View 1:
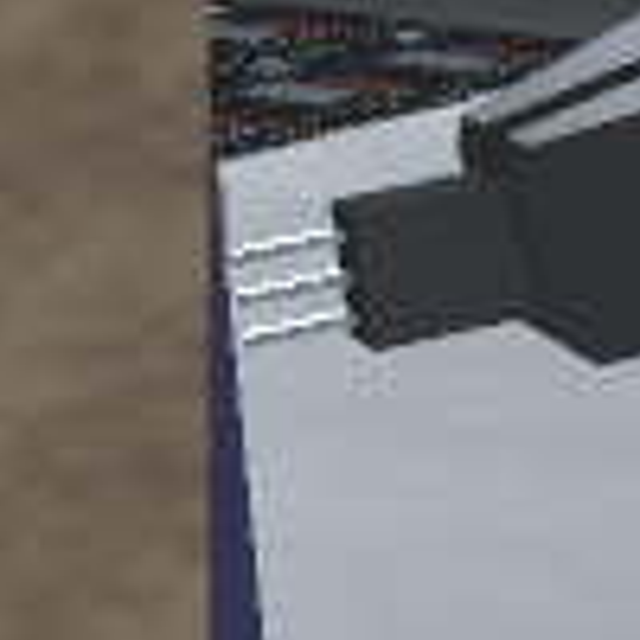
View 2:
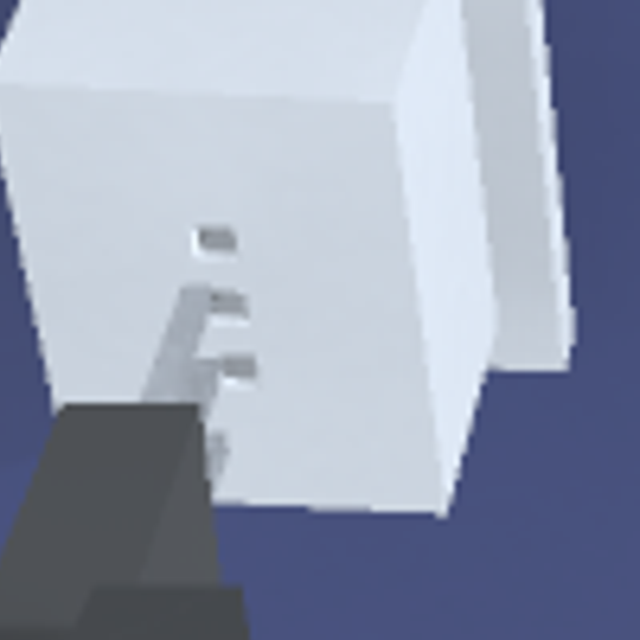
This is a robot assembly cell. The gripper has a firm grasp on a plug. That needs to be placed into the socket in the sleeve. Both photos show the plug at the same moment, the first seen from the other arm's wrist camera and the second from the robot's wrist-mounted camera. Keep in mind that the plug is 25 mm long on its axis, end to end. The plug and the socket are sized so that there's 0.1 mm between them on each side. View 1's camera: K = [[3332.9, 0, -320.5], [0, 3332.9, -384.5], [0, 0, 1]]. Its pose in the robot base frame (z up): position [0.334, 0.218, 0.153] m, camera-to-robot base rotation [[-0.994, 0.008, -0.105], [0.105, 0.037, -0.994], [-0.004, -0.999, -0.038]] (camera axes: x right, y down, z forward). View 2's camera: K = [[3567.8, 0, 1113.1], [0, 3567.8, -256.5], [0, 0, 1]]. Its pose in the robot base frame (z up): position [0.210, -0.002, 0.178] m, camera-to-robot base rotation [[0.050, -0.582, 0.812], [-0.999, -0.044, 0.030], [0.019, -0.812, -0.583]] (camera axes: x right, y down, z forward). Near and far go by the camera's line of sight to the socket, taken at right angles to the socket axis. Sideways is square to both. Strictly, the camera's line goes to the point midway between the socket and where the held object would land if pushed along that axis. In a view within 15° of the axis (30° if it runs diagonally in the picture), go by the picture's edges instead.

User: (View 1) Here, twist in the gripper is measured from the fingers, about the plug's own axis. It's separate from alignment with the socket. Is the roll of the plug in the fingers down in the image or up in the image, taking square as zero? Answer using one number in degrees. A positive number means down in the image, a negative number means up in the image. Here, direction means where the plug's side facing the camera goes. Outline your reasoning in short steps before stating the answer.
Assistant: Across its leading end, its midline runs from (231, 252) to (246, 346)
Square in the fingers, that would run from (231, 252) to (246, 346)
So it's rolled about 0°
Answer: 0
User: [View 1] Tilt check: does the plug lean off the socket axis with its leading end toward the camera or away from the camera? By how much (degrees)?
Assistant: Toward, 1°
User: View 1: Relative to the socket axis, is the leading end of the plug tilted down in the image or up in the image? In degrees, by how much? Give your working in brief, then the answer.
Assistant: Leading end at (238, 299)
10 mm back along its center line: (395, 266)
If it were straight, that would be at (401, 294)
The difference has a component of 28.7 px up in the image
At about 16.95 px/mm, that's 28.7 / 16.95 = 1.7 mm
Its back end leans asin(1.7 / 10) = 10° that way, so its leading end points down in the image
Answer: Down, 10°
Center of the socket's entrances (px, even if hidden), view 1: (201, 299)
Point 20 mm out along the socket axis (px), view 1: (524, 289)
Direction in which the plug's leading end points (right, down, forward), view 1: [-0.97, 0.17, -0.16]
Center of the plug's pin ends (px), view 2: (206, 369)
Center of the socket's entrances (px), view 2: (225, 308)
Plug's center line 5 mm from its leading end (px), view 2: (167, 481)
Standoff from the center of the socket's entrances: 2.3 mm
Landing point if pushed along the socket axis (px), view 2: (227, 310)
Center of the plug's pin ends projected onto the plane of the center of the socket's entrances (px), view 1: (200, 300)
